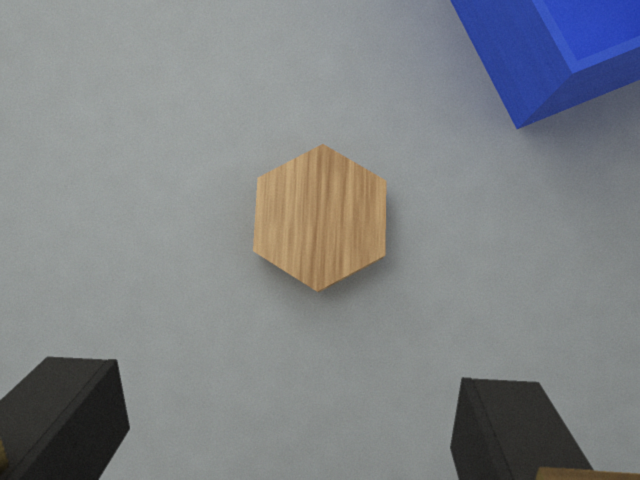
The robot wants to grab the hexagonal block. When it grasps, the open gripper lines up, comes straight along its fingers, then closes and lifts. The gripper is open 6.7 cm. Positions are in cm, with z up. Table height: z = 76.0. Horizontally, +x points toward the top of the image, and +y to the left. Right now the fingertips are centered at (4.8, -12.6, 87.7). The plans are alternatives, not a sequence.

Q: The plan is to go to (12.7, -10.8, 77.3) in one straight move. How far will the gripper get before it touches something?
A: About 12.5 cm

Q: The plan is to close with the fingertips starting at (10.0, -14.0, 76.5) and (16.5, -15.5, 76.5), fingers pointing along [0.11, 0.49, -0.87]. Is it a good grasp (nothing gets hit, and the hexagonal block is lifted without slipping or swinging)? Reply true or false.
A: false

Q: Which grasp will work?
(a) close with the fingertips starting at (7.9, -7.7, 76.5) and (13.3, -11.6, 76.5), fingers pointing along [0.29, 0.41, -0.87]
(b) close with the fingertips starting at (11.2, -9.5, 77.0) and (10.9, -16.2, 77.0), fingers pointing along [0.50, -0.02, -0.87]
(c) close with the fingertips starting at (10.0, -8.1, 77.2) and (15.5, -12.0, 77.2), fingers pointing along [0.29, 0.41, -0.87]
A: (b)

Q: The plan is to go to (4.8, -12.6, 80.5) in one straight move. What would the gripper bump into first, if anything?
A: Nothing

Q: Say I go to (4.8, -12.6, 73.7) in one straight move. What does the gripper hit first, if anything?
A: The table

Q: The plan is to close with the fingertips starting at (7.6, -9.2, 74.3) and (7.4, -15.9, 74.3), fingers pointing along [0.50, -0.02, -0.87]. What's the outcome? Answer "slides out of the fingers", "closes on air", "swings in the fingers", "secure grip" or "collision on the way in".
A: collision on the way in

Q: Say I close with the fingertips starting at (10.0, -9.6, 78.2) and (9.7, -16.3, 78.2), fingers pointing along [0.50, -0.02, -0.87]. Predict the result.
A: The fingers miss it, and close on air.

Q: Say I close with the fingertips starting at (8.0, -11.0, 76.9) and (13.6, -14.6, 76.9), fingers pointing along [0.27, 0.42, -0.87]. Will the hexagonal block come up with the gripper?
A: Yes.

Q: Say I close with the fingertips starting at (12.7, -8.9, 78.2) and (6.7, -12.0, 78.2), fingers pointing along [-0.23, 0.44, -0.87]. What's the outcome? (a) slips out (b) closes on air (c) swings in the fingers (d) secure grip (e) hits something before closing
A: b

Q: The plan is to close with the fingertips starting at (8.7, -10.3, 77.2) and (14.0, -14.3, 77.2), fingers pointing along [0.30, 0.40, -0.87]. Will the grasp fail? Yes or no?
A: No

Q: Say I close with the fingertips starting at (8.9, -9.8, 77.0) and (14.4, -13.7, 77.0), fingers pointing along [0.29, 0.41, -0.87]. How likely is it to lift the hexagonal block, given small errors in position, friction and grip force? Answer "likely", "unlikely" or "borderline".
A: likely
